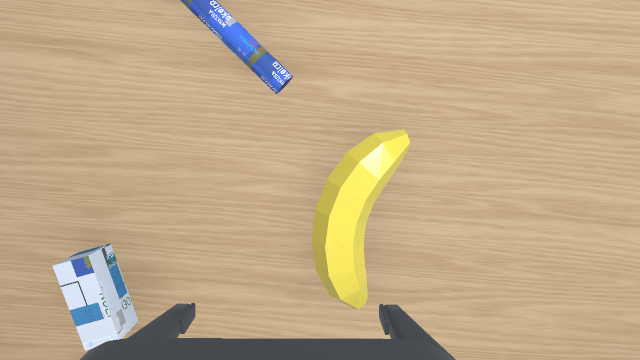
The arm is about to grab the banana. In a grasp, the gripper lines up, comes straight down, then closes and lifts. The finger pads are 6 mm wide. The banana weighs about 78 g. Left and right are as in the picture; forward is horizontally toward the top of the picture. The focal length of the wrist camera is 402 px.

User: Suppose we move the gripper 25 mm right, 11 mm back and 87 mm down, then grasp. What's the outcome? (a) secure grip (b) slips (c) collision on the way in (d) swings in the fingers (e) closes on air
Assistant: e

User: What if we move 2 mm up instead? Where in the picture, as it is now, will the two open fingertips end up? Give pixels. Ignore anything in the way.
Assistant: [194, 311] and [379, 311]

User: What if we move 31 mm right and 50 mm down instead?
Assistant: [282, 266] and [421, 267]

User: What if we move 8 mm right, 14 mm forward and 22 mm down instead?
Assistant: [227, 258] and [390, 259]
